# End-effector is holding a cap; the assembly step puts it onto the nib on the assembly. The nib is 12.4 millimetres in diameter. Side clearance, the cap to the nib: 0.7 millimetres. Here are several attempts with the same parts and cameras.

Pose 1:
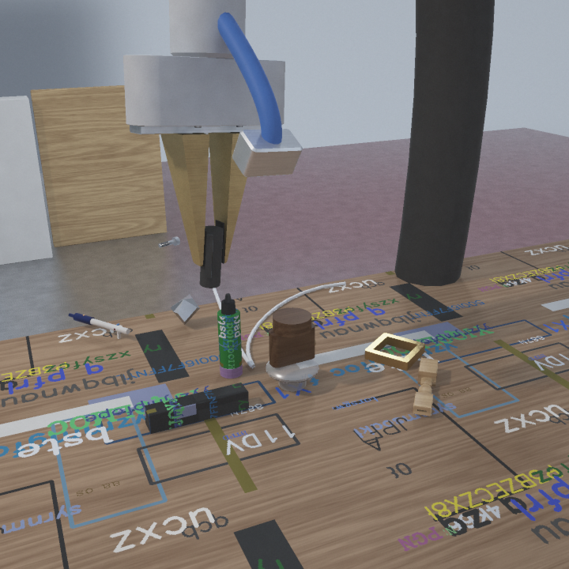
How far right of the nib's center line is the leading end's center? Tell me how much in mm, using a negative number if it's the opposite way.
-14.1
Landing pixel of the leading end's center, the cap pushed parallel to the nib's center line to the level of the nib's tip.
(210, 298)

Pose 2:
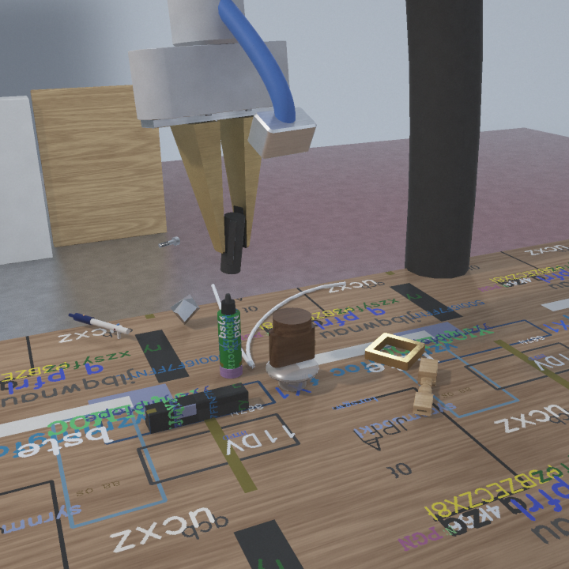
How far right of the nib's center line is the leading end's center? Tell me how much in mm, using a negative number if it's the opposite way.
2.9
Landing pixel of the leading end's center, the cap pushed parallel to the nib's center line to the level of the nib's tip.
(231, 293)

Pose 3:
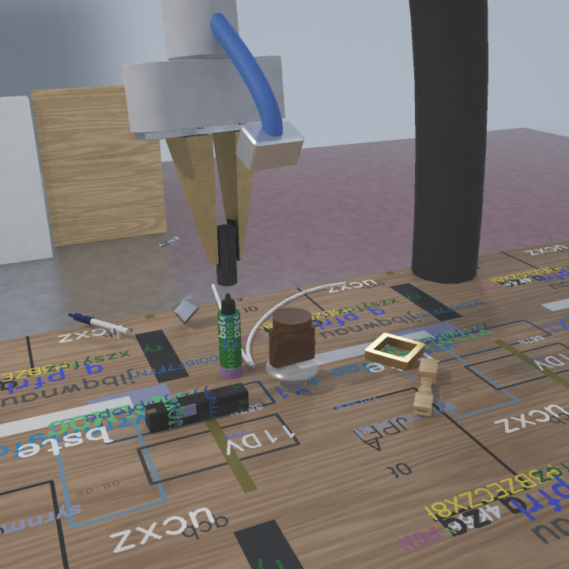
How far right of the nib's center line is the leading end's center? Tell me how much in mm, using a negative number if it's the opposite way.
0.0
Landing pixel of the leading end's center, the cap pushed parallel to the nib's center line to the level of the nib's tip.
(227, 294)

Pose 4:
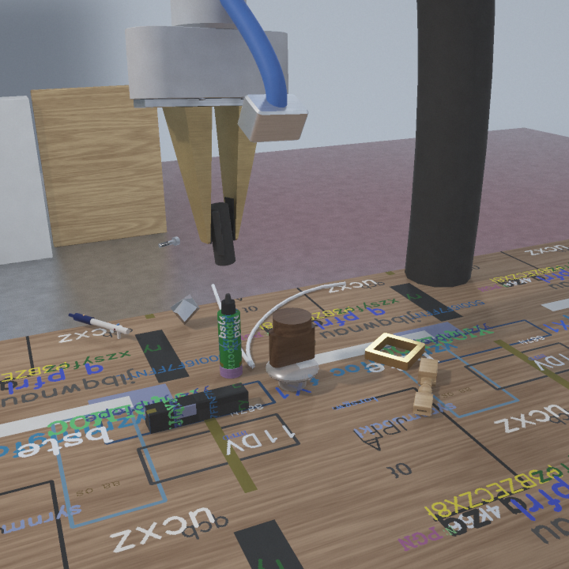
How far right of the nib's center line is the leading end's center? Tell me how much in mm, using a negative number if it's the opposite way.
-0.7
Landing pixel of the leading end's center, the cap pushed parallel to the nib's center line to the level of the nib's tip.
(227, 296)

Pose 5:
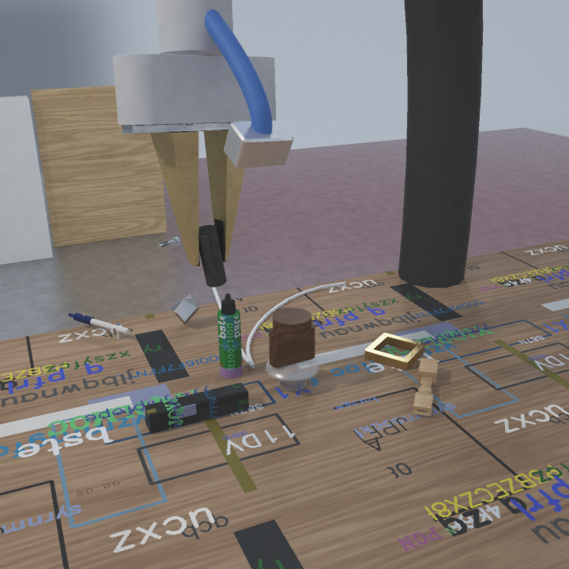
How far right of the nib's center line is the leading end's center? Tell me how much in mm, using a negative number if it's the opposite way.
-8.5
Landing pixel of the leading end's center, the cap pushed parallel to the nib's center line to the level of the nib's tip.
(217, 297)

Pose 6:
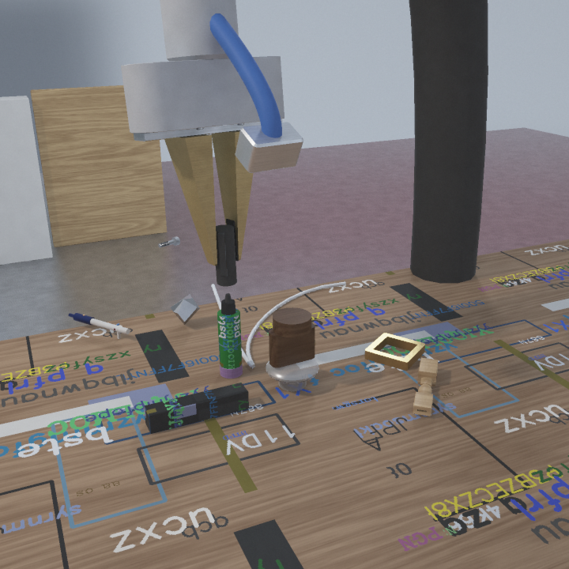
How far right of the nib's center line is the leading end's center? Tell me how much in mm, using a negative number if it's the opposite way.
-0.3
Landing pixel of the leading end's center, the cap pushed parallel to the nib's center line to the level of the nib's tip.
(227, 294)

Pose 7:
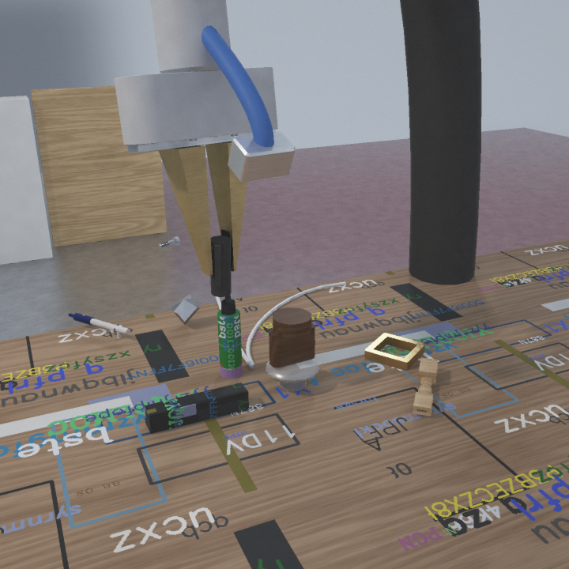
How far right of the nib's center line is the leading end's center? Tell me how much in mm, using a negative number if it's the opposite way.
-5.5
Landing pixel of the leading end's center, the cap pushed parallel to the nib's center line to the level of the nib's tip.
(221, 295)
